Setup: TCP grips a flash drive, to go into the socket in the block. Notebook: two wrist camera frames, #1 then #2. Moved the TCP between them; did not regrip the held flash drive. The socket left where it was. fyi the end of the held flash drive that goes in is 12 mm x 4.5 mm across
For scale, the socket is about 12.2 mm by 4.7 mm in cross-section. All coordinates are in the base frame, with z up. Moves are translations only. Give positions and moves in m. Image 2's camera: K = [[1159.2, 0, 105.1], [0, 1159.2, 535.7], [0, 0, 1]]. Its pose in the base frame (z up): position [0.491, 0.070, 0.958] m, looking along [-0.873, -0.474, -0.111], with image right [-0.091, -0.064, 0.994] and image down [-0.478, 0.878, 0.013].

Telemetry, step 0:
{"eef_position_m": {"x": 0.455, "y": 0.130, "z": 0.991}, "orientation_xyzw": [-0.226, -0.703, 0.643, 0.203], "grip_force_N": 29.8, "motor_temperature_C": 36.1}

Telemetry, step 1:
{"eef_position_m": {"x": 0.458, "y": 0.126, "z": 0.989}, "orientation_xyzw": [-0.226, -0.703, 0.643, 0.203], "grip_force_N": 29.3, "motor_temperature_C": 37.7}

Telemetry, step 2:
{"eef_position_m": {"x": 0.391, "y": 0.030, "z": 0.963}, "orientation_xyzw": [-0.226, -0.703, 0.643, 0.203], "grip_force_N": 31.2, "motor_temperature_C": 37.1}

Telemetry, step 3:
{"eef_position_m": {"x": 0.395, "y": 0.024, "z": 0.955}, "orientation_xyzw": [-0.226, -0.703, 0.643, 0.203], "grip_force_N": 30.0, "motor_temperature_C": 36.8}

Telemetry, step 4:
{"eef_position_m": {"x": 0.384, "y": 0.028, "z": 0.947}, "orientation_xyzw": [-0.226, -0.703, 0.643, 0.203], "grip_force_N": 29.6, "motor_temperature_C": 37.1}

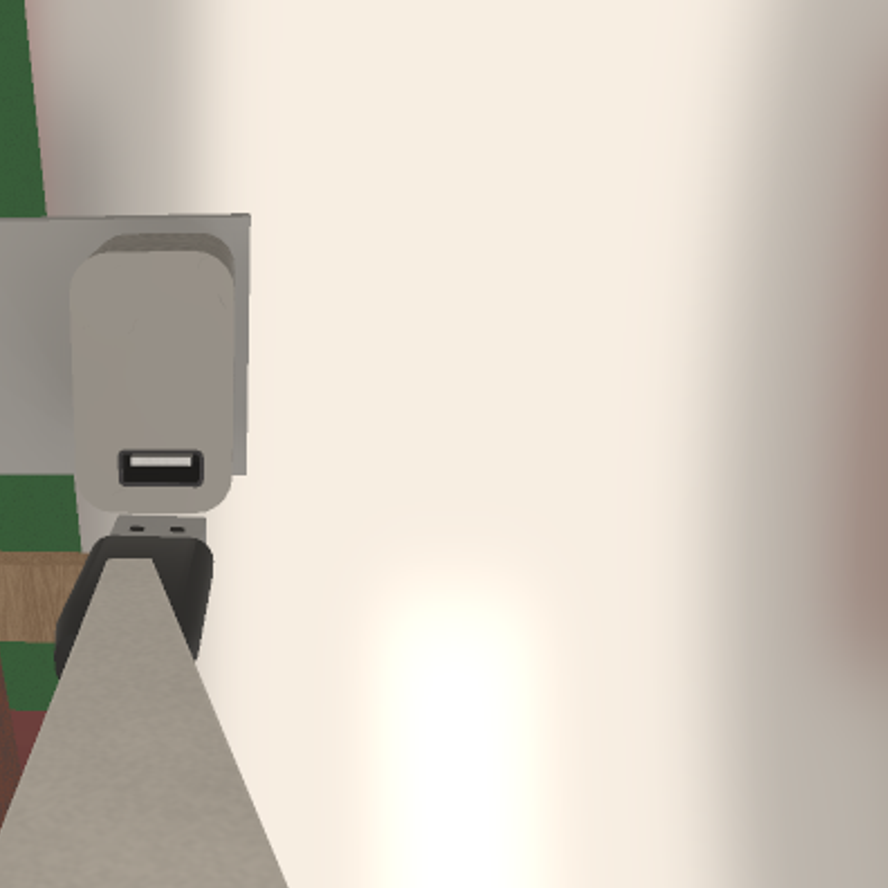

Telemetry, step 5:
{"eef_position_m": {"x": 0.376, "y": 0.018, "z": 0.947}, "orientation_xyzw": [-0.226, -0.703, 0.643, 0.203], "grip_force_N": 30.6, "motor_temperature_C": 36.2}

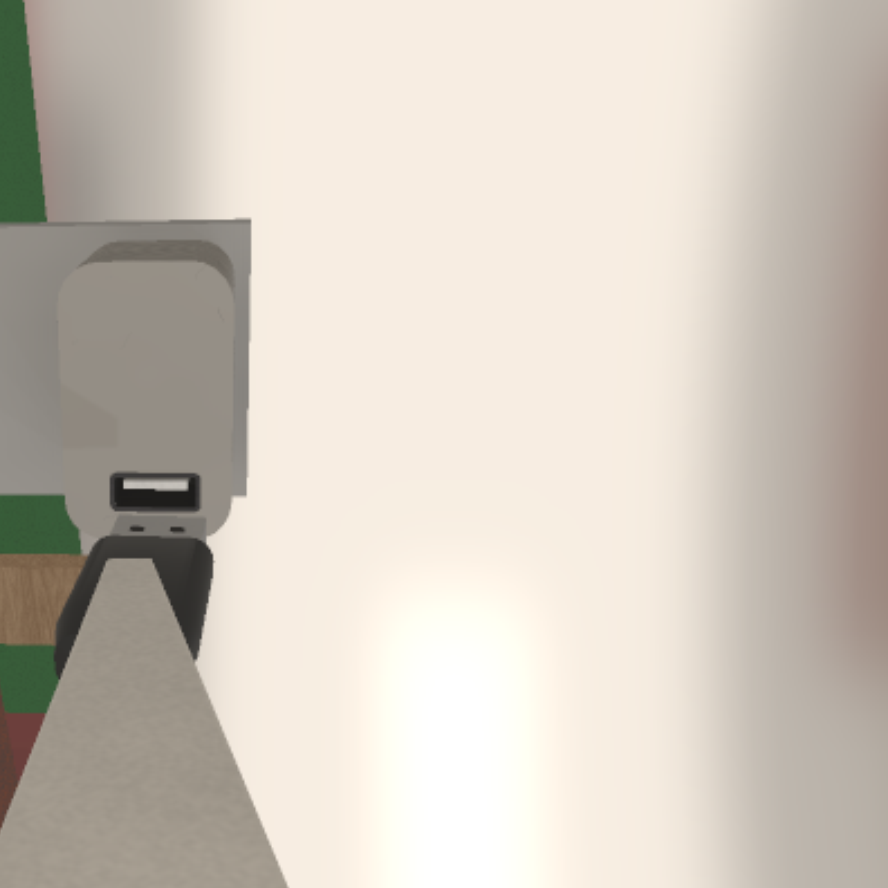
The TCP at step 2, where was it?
{"x": 0.391, "y": 0.030, "z": 0.963}
